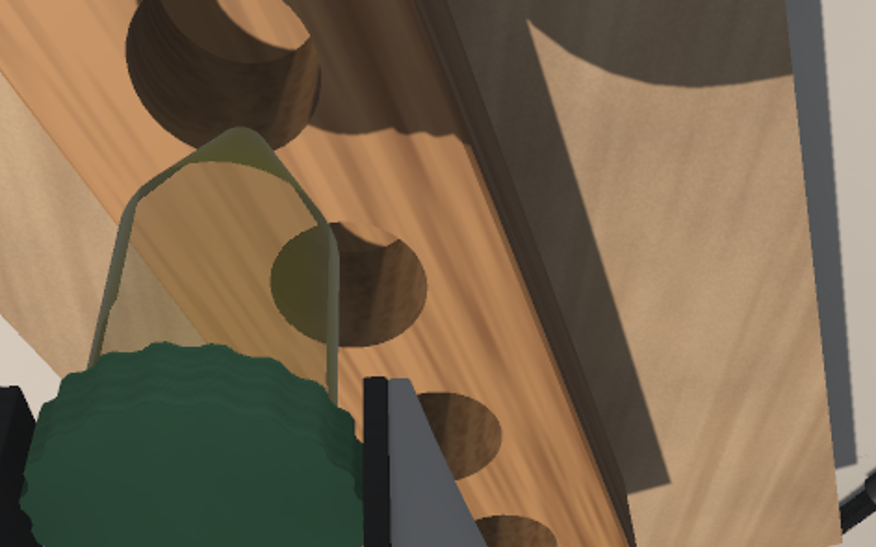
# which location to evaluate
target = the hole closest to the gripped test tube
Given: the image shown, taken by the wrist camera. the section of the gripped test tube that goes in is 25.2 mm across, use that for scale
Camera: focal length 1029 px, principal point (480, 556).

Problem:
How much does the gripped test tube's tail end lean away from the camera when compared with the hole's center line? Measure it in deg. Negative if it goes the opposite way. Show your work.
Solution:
If it were straight, the gripped test tube would be seen about 33° from end-on
It's seen about 32° from end-on
Its tail end leans 33 - 32 = 1° towards the camera, so its tip points away from the camera
So: -1
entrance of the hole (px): (225, 71)
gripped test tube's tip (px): (243, 149)
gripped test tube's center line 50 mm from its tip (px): (211, 429)
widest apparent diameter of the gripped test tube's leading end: 51 px
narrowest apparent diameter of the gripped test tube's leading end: 42 px
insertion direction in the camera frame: [-0.06, -0.80, 0.60]
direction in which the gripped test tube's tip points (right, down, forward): [-0.07, -0.80, 0.60]
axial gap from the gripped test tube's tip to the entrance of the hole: 18.2 mm
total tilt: 0 degrees
